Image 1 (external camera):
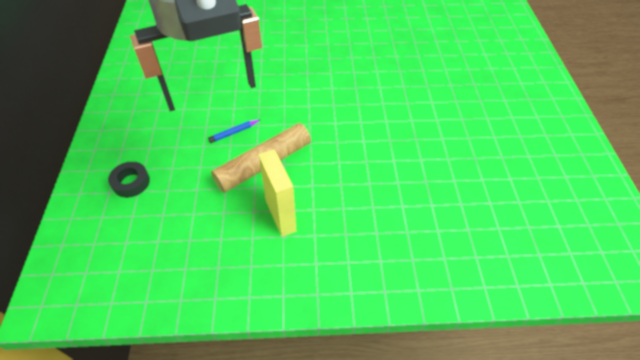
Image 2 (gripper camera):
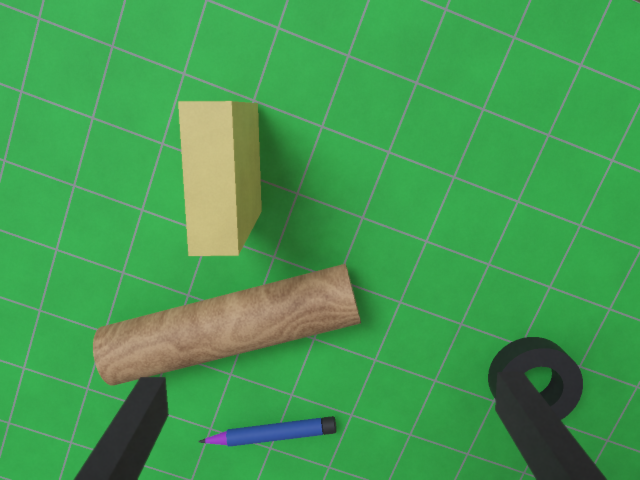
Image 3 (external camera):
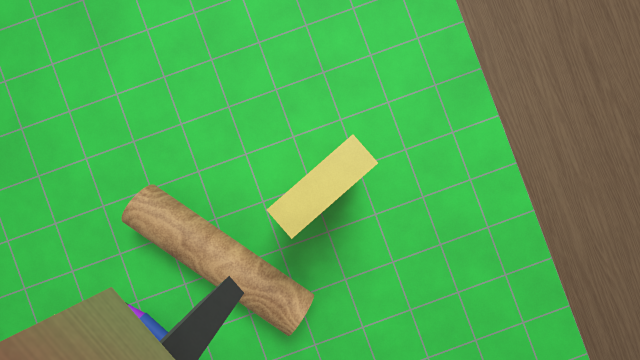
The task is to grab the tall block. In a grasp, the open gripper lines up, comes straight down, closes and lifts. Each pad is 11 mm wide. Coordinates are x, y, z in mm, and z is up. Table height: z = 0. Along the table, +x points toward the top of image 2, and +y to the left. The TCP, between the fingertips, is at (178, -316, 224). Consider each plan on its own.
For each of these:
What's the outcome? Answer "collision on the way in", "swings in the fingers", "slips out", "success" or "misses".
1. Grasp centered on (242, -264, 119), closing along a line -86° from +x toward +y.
misses
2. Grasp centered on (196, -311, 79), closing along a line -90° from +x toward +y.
collision on the way in
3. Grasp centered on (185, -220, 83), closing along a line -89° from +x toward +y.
collision on the way in
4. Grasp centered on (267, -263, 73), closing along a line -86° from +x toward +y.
misses
